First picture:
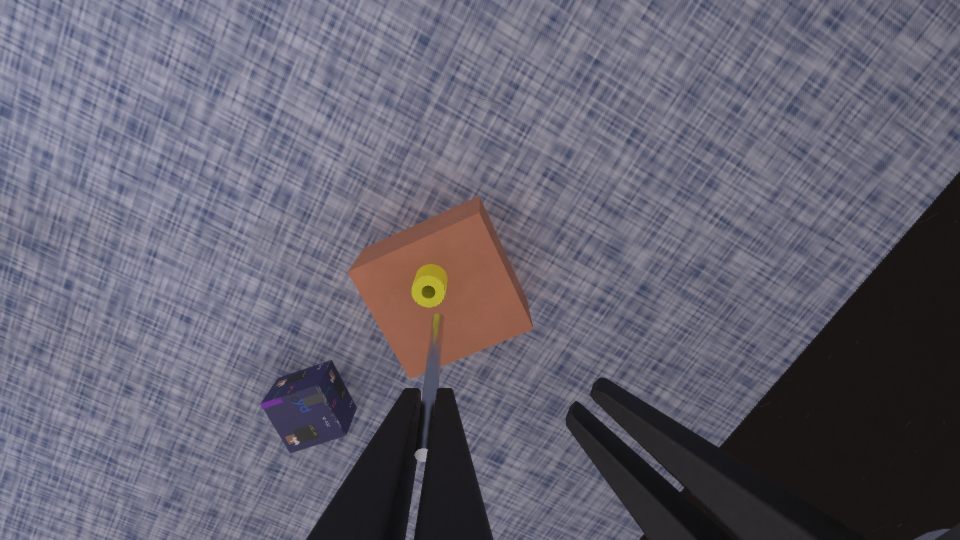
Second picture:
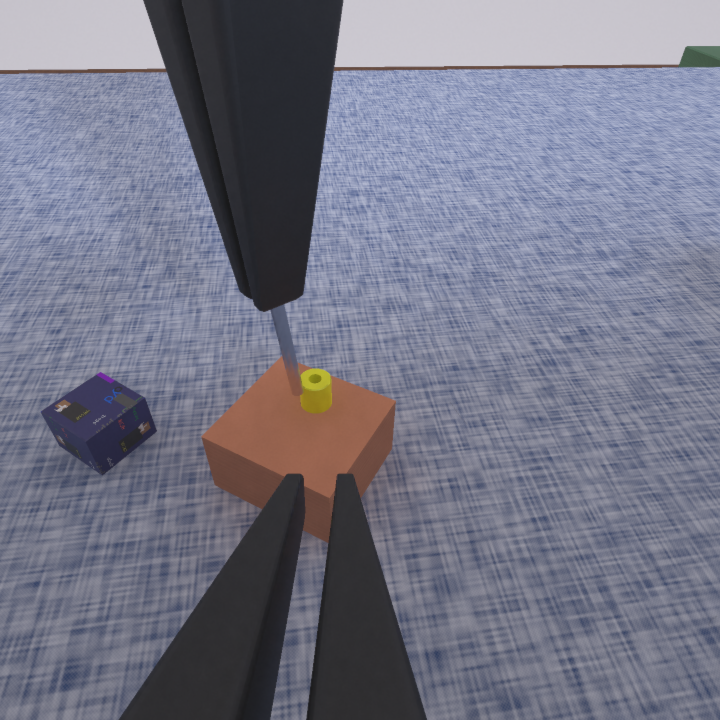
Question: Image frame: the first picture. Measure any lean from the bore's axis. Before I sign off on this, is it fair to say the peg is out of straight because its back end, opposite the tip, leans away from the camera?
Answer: Yes
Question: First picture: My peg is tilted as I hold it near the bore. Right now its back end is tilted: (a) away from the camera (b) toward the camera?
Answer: a
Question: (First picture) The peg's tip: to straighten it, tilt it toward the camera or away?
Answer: Away, by 6°.
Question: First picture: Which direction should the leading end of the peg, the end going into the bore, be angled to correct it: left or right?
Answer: right
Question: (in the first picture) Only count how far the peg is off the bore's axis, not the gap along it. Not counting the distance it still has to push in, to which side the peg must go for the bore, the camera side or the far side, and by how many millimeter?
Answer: To the camera side, 9.3 mm.
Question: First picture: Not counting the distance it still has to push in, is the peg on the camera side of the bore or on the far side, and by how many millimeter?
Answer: On the far side, 9.3 mm.
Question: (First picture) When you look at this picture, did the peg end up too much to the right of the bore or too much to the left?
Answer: right
